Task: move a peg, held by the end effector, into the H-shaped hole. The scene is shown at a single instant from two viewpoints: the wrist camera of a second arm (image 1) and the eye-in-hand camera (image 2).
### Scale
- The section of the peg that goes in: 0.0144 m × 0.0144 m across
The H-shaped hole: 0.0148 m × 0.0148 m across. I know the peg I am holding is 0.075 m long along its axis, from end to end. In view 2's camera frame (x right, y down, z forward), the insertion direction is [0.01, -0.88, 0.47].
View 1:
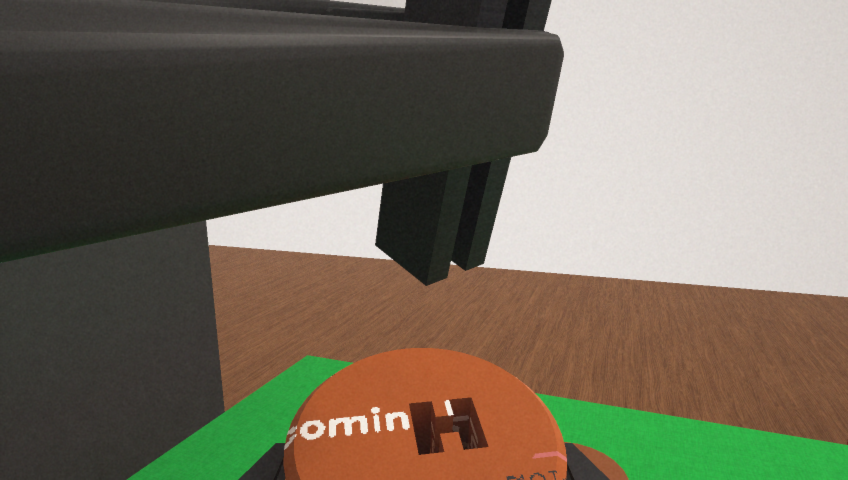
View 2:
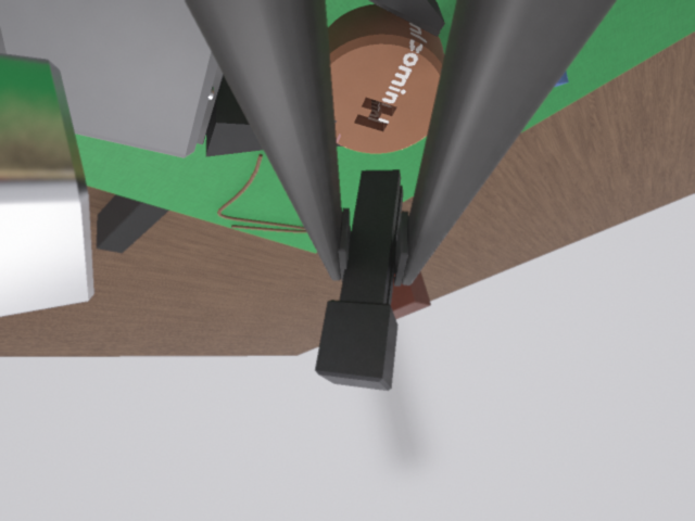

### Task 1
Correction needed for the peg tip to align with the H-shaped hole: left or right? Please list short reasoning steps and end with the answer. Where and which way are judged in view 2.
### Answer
Leading end at (383, 181), H-shaped hole at (375, 115)
Gap along the axis ≈ 41.8 mm
Pushed straight in, it lands at (380, 106)
Its miss has a component of 5.7 px right
Scale that way ≈ 2.28 px/mm
Offset = 5.7 / 2.28 = 2.5 mm
Answer: left
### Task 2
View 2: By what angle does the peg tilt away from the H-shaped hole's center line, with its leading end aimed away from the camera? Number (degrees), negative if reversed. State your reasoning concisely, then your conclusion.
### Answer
If it were straight, the peg would be seen about 50° from end-on
It's seen about 54° from end-on
Its tail end leans 54 - 50 = 4° farther from the camera, so its leading end points closer to the camera
Answer: -4
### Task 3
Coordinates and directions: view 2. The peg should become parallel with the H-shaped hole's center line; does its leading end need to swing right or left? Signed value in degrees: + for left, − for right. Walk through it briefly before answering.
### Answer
Leading end at (383, 181)
50 mm back along its center line: (365, 304)
If it were straight, that would be at (387, 302)
The difference has a component of 21.8 px left
At about 3.05 px/mm, that's 21.8 / 3.05 = 7.1 mm
Its tail end leans asin(7.1 / 50) = 8° that way, so its leading end points right
Answer: 8
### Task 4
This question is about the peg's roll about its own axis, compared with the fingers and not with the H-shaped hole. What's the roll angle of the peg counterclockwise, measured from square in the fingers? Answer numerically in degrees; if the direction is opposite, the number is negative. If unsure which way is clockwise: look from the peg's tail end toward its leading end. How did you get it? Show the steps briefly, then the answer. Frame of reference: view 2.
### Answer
Across its leading end, its midline runs from (364, 182) to (401, 181)
Square in the fingers, that would run from (364, 179) to (401, 183)
So it's rolled about 12° counterclockwise
Answer: 12
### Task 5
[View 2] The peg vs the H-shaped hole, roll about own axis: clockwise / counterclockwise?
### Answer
counterclockwise
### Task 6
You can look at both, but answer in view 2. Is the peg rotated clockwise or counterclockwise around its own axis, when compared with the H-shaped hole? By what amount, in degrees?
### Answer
counterclockwise, 32°
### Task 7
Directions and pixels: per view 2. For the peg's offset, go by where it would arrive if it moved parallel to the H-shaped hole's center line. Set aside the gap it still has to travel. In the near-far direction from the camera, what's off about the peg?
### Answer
It's too near the camera.
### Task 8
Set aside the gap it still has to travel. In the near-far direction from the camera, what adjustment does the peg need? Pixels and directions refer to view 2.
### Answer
Move it farther from the camera.
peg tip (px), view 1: (429, 254)
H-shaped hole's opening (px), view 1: (446, 424)
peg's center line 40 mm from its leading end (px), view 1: (473, 22)
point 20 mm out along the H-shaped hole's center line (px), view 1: (451, 350)
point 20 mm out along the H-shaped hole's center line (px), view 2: (375, 148)
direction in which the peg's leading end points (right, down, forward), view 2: [0.15, -0.91, 0.40]
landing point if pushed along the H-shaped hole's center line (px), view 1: (423, 425)
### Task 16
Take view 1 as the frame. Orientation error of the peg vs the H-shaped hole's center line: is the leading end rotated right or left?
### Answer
left
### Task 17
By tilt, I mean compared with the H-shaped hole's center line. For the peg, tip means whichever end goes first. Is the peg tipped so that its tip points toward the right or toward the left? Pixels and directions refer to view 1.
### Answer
Its tip points toward the left.
